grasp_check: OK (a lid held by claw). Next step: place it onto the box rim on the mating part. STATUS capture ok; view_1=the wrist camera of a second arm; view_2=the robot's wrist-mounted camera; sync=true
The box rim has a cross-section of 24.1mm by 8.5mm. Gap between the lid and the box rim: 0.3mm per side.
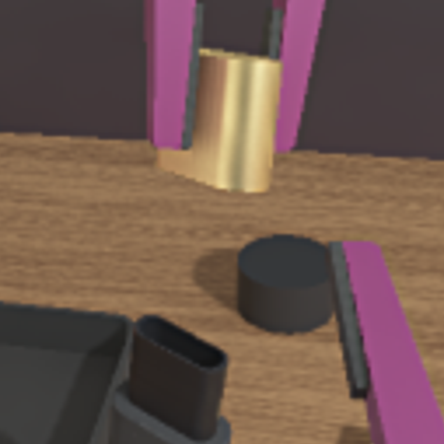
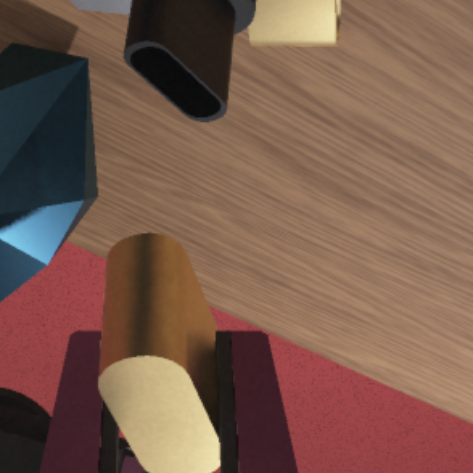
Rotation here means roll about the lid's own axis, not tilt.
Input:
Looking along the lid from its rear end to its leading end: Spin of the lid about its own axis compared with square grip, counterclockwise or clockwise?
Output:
Counterclockwise
